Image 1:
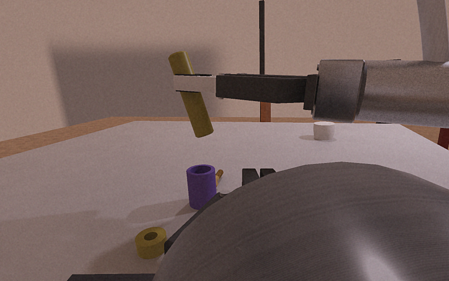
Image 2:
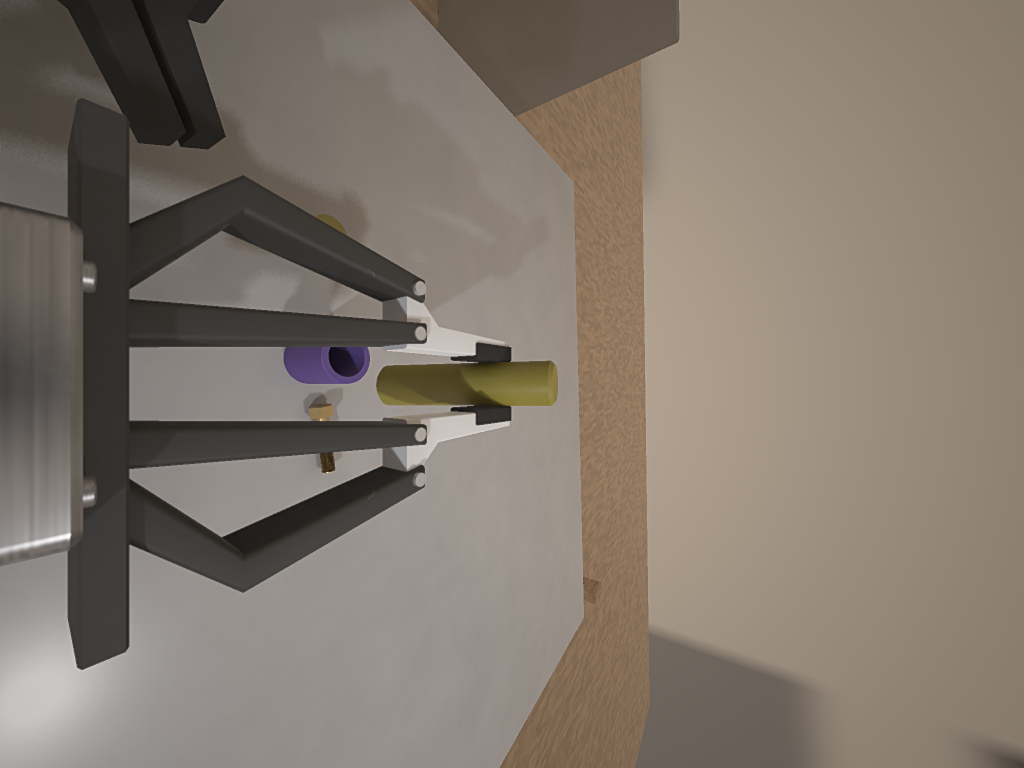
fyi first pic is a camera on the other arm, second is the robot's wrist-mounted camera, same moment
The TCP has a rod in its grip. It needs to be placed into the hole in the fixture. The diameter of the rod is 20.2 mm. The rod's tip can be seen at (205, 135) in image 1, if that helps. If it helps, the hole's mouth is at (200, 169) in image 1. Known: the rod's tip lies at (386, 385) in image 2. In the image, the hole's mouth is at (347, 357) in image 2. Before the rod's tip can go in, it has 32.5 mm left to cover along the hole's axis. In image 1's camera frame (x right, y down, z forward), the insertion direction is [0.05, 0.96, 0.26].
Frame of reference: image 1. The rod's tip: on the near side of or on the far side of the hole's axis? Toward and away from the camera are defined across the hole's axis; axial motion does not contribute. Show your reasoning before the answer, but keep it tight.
Image 1: leading end at (205, 135), hole at (200, 169)
Image 2: leading end at (386, 385), hole at (347, 357)
Let g be the gap along the axis, d the offset away from image 1's camera, and s the offset to the right in image 1
s ≈ 7.5 mm
In image 1 it looks 35.1 mm out along the axis: 0.93 g + 0.37 d - 0.01 s = 35.1
In image 2 it looks 15.4 mm across the axis (down is positive): 0.93 d + 0.37 s = 15.4
Solving: g = 32.4 mm, d = 13.6 mm
Final answer: Far side

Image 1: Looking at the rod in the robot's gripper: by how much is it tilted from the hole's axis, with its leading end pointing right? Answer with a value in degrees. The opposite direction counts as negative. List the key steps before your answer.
Leading end at (205, 135)
50 mm back along its center line: (189, 88)
If it were straight, that would be at (201, 86)
The difference has a component of 12.7 px left
At about 1.0 px/mm, that's 12.7 / 1.0 = 12.7 mm
Its rear end leans asin(12.7 / 50) = 15° that way, so its leading end points right
Final answer: 15

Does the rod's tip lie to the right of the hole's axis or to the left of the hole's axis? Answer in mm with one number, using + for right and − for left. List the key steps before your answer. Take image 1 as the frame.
Leading end at (205, 135), hole at (200, 169)
Gap along the axis ≈ 32.5 mm
Pushed straight in, it lands at (207, 164)
Its miss has a component of 7.1 px right
Scale that way ≈ 0.95 px/mm
Offset = 7.1 / 0.95 = 7.5 mm
Final answer: 7.5

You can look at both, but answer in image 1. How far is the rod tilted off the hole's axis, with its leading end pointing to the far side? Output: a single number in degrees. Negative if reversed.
-7
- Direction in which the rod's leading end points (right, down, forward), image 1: [0.31, 0.94, 0.15]
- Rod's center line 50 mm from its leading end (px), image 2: (479, 384)
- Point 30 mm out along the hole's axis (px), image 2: (383, 354)
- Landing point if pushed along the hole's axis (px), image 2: (347, 385)

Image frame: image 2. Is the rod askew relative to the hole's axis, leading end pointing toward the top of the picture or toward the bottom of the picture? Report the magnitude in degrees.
0°
